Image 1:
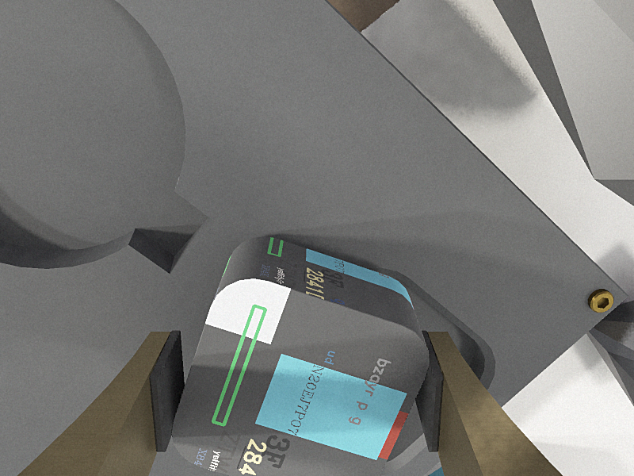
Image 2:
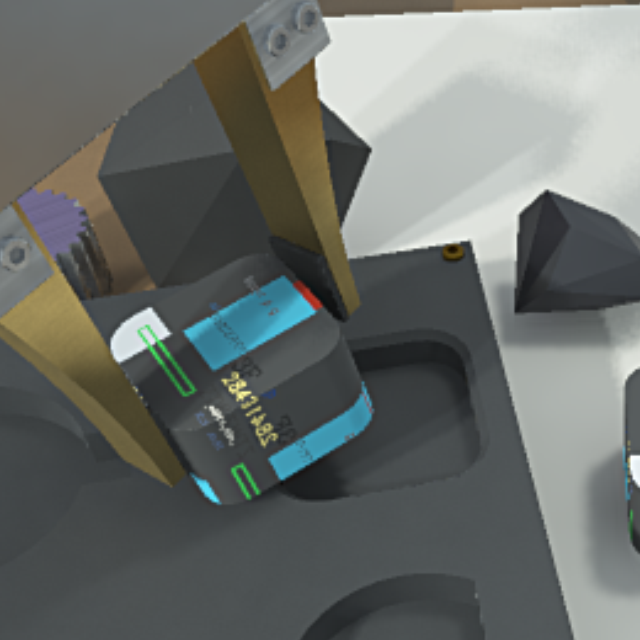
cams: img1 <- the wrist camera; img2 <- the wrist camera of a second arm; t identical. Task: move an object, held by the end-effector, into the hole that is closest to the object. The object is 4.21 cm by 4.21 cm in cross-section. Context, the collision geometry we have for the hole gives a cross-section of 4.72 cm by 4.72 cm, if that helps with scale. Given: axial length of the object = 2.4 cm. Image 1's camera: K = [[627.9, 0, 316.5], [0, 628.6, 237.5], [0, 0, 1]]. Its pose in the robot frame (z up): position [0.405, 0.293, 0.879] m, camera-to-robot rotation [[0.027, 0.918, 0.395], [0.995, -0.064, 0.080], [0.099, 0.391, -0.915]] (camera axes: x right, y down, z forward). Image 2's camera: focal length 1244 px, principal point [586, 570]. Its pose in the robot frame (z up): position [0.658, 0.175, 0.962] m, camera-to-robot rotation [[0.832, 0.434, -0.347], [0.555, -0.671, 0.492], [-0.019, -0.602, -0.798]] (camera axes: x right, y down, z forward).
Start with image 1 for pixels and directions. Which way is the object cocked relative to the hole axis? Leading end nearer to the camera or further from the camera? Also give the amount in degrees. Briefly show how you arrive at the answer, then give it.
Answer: Leading end at [300, 339]
20 mm back along its center line: [298, 387]
If it were straight, that would be at [308, 393]
The difference has a component of 8.4 px nearer to the camera
At about 4.18 px/mm, that's 8.4 / 4.18 = 2.0 mm
Its back end leans asin(2.0 / 20) = 6° that way, so its leading end points further from the camera
Final answer: 6 degrees further

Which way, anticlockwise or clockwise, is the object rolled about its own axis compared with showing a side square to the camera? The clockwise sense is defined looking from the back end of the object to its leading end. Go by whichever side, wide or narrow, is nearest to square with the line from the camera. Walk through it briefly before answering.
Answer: Across its leading end, its midline runs from [211, 310] to [387, 366]
Square to the camera, that would run from [207, 334] to [393, 343]
So it's rolled about 16° clockwise
Final answer: clockwise

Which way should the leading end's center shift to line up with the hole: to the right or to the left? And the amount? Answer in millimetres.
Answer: 14.5 mm right

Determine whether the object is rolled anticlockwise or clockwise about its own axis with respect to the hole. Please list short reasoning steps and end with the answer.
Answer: Across its leading end, its midline runs from [211, 310] to [387, 366]
Matched to the hole, that would run from [229, 281] to [368, 393]
So it's rolled about 22° anticlockwise
Final answer: anticlockwise

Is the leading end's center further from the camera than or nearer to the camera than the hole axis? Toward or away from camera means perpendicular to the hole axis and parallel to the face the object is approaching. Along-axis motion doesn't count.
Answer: nearer

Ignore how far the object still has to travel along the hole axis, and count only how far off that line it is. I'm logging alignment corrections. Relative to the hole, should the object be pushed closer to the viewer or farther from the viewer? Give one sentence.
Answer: It should be pushed farther from the viewer.

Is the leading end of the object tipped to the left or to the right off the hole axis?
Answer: right

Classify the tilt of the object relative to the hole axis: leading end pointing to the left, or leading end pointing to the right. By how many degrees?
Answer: 5 degrees right

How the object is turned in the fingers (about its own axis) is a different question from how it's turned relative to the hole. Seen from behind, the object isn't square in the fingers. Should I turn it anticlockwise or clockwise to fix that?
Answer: anticlockwise

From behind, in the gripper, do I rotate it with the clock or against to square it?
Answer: against
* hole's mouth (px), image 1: [373, 380]
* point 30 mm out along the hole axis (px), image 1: [400, 469]
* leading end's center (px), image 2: [263, 413]
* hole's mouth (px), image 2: [372, 410]
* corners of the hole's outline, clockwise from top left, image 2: [265, 359], [456, 327], [488, 466], [278, 503]
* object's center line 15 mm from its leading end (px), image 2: [239, 368]
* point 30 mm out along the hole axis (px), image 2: [350, 312]
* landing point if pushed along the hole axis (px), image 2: [268, 428]
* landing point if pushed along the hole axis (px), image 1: [299, 327]
